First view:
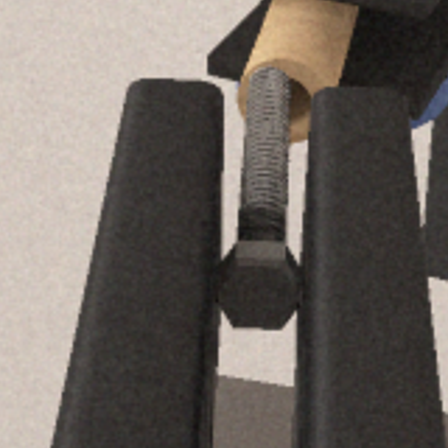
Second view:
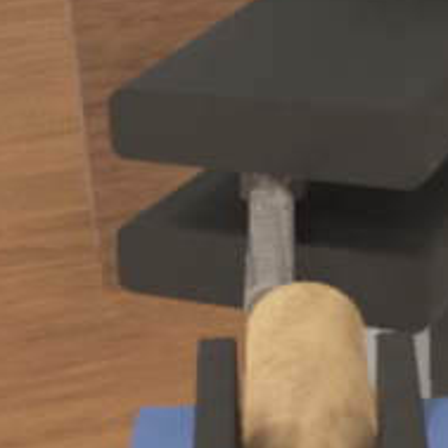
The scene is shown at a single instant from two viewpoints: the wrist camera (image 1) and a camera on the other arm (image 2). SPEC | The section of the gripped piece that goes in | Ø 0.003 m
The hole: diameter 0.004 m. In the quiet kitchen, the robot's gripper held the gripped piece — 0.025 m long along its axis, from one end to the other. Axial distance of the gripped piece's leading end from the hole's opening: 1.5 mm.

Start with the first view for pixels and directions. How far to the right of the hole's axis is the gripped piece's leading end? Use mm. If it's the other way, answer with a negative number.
-1.3
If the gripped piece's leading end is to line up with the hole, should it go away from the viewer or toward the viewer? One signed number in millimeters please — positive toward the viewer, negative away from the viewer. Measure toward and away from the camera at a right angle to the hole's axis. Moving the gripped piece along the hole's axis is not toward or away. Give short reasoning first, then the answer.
The first view: tip at (269, 84), hole at (283, 101)
The second view: tip at (269, 308), hole at (305, 334)
Let g be the gap along the axis, d the offset away from the first view's camera, and s the offset to the right in the first view
s ≈ -1.3 mm
In the first view it looks -0.9 mm out along the axis: 0.49 g + 0.87 d + 0.01 s = -0.9
In the second view it looks -2.1 mm across the axis (right is positive): 0.97 d + 0.25 s = -2.1
Solving: g = 1.4 mm, d = -1.8 mm
Final answer: -1.8
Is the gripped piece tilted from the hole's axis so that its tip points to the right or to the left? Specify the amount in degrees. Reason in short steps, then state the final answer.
Tip at (269, 84)
20 mm back along its center line: (261, 246)
If it were straight, that would be at (213, 241)
The difference has a component of 47.1 px to the right
At about 17.25 px/mm, that's 47.1 / 17.25 = 2.7 mm
Its rear end leans asin(2.7 / 20) = 8° that way, so its tip points to the left
Final answer: 8° left
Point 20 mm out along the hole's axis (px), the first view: (231, 259)
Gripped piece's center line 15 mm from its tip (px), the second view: (271, 217)
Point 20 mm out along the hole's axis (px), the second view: (299, 174)
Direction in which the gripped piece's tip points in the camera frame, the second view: [-0.02, 0.14, -0.99]
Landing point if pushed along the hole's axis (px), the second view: (269, 322)
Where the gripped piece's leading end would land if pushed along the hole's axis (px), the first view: (273, 74)
